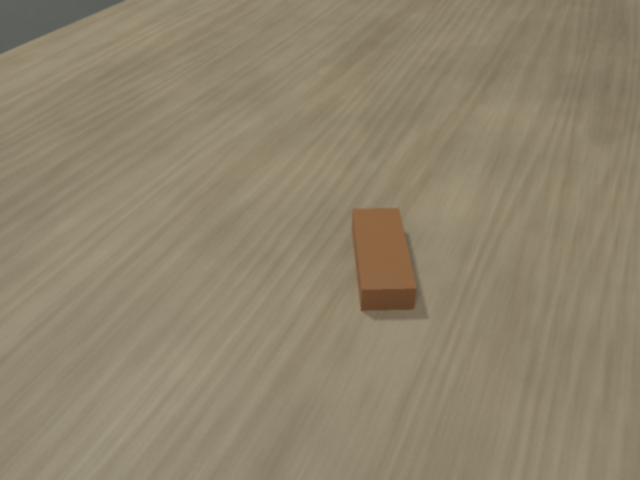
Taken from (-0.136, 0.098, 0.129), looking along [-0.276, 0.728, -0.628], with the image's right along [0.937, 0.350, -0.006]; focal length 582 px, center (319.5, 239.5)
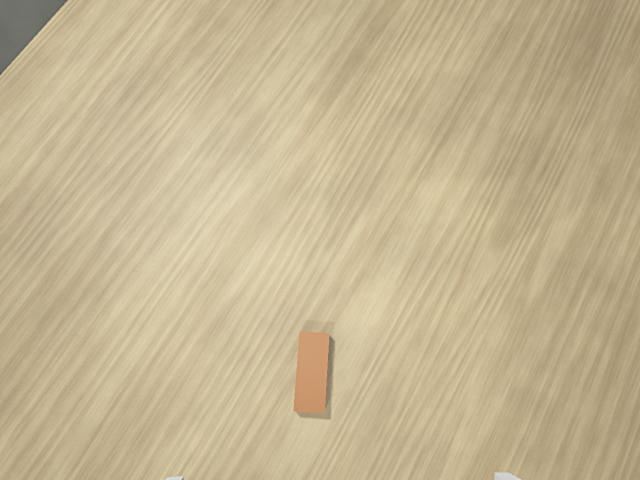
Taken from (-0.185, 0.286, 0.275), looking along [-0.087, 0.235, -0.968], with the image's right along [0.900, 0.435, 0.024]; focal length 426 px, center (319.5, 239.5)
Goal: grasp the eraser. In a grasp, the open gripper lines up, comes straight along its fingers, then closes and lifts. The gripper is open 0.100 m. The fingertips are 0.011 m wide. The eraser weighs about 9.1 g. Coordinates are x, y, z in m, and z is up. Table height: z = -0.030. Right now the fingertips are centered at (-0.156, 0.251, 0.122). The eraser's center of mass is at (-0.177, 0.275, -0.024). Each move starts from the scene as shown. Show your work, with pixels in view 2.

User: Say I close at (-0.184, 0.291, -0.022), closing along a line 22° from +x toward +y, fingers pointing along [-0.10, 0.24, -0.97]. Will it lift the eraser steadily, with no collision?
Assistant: Open fingertips: (238, 339) and (386, 348)
Their height above the table: 0.008 m
Way in: clear.
The fingers overlap it by 0.004 m from their tips.
Width at the pads: 0.019 m
Once gripped, the pads press on it head-on.
Weight: about 9.1 g
Center of mass: (311, 371)
The pads can hold that.
Answer: Yes

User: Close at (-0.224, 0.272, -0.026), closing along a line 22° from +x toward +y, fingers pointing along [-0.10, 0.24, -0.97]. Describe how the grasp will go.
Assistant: Open fingertips: (174, 339) and (320, 348)
Their height above the table: 0.004 m
Way in: a finger hits the eraser at (320, 360).
Answer: A finger hits the eraser on the way in.

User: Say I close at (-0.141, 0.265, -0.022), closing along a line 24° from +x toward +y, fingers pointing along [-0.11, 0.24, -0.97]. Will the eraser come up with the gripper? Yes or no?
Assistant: Open fingertips: (278, 407) and (431, 411)
Their height above the table: 0.008 m
Way in: clear.
The fingers overlap it by 0.003 m from their tips.
They only catch its edge, so the first finger pushes it aside.
Answer: No
